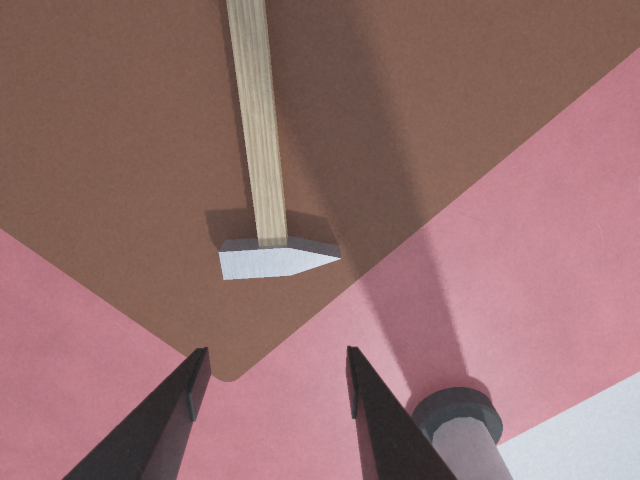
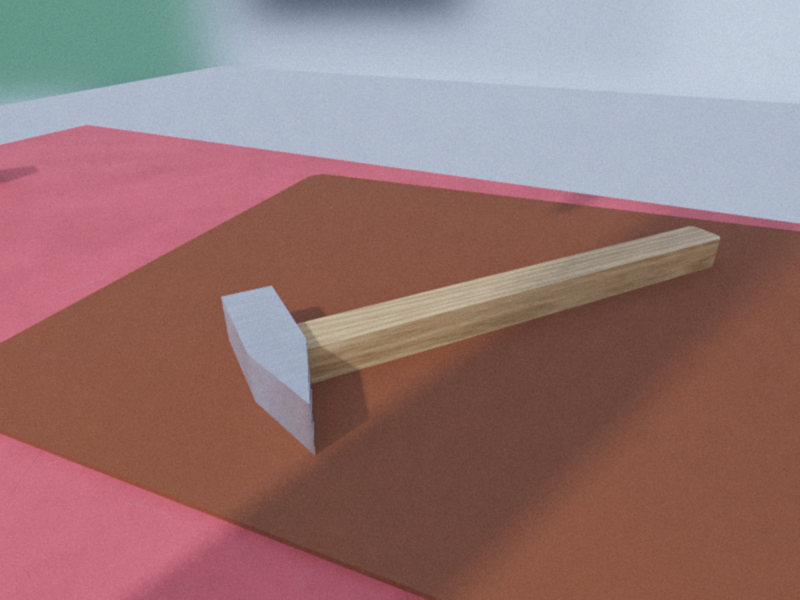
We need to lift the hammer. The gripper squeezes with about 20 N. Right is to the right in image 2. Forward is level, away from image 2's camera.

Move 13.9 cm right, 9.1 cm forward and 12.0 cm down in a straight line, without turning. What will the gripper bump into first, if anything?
Nothing
